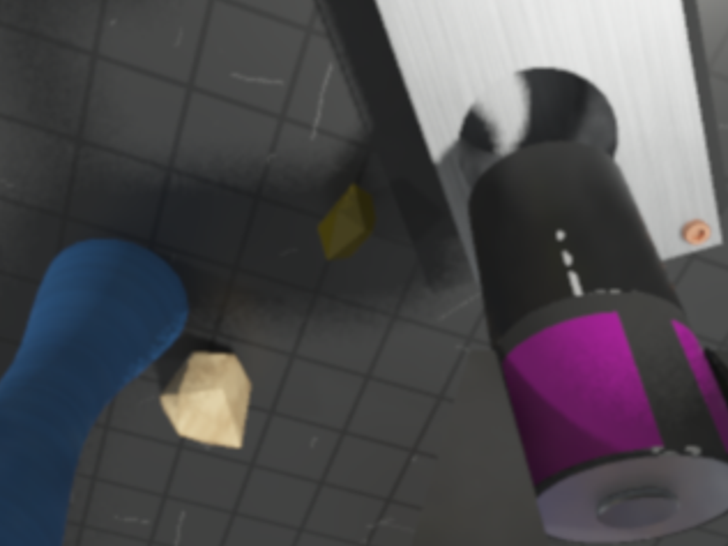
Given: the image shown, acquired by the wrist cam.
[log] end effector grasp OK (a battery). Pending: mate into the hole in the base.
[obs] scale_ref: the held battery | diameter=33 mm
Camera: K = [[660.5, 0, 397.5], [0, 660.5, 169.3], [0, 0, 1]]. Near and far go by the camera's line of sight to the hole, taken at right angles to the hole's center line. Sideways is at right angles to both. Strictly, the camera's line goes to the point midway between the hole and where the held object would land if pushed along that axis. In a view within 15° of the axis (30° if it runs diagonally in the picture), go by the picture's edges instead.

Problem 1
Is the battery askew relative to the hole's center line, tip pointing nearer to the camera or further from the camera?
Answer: nearer
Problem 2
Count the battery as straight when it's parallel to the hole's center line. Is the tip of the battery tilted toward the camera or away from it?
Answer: toward
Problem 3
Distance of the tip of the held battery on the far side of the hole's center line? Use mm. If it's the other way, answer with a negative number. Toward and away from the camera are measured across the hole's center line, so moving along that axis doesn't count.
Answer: 6.5
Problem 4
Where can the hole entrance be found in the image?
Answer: (537, 145)
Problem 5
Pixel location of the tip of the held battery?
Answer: (545, 200)
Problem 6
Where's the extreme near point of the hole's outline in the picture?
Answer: (504, 76)
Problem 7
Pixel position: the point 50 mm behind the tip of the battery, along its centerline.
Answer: (613, 429)
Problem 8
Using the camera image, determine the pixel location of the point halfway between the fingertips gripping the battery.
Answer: (597, 370)
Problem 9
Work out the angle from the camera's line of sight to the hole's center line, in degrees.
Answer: 25°
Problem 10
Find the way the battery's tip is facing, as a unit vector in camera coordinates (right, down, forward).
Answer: [-0.04, -0.67, 0.74]
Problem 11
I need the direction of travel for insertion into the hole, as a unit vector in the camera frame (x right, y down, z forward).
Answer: [0.00, -0.40, 0.92]
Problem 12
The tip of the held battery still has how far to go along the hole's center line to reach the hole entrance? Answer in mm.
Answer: 12.9 mm
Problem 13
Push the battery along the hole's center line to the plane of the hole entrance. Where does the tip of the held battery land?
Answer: (534, 175)
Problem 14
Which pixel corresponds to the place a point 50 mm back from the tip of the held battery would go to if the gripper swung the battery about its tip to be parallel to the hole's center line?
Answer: (618, 358)
